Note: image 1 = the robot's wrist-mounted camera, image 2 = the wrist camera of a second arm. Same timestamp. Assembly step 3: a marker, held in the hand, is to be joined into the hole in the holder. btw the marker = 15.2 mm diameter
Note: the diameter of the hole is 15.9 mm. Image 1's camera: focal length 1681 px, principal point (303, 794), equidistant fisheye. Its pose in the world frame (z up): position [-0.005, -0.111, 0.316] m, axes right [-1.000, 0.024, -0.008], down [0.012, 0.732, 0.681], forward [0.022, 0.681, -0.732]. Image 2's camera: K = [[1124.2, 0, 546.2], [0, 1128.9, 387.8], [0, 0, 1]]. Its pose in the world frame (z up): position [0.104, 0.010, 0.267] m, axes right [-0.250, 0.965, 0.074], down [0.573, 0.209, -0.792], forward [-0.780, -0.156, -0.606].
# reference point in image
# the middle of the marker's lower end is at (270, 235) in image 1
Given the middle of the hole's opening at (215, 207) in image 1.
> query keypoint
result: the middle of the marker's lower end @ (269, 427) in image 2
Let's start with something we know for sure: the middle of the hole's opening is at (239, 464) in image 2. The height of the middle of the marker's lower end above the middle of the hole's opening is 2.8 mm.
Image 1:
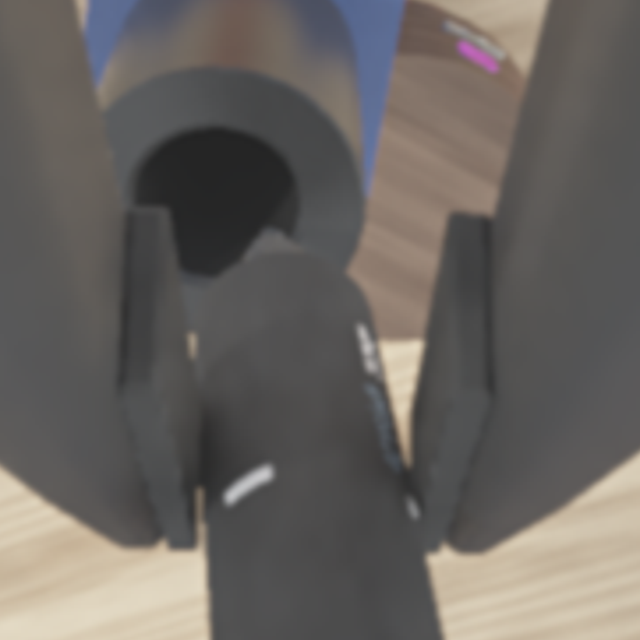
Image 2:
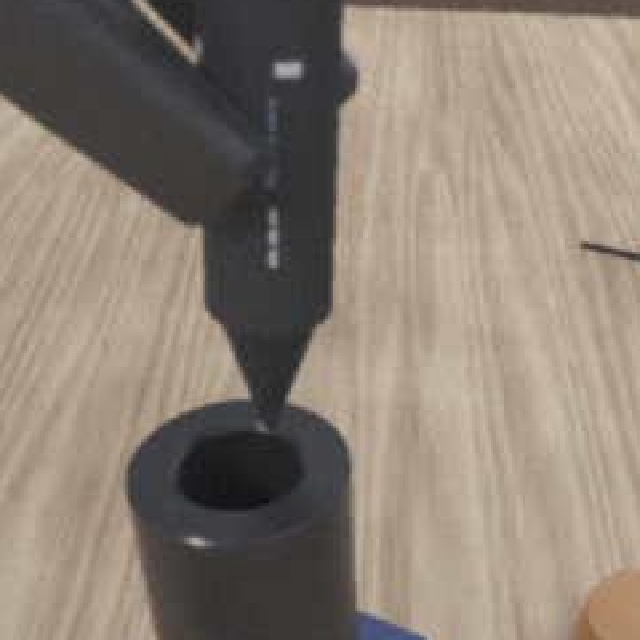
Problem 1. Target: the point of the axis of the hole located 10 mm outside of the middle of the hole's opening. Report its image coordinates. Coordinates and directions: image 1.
(209, 249)
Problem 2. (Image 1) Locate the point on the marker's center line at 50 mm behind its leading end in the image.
(314, 552)
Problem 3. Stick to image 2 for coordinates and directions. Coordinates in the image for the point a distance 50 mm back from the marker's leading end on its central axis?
(269, 46)
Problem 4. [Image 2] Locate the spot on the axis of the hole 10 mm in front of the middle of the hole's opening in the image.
(232, 403)
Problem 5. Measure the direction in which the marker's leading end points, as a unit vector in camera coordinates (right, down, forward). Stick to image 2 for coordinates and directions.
[-0.14, 0.83, 0.54]
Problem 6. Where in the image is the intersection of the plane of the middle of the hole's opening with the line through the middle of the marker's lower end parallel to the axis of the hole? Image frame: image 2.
(271, 443)
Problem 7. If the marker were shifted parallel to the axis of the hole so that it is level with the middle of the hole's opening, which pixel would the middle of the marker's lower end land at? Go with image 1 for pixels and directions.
(270, 223)
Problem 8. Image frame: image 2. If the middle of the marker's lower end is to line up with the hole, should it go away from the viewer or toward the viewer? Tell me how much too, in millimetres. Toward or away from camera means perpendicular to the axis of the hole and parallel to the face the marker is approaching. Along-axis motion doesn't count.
toward, 3.5 mm
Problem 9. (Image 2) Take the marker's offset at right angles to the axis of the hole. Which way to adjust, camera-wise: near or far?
Near.
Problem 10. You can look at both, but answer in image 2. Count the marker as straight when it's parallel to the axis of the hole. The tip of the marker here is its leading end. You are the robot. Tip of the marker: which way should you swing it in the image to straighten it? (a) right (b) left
a
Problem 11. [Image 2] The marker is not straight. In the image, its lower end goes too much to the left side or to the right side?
left
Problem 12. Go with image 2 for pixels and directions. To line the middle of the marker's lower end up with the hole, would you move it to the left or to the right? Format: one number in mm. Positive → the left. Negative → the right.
4.2
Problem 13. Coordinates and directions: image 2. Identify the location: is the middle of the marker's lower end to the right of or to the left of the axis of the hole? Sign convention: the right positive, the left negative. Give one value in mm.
4.2
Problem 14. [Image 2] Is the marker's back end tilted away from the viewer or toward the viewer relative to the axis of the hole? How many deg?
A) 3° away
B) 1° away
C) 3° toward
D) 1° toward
A
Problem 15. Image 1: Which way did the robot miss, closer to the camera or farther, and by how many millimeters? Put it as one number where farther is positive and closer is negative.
+1.2 mm
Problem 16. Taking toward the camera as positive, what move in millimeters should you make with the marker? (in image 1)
1.2 mm
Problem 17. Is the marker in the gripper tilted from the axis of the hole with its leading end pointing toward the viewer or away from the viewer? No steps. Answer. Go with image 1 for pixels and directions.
toward
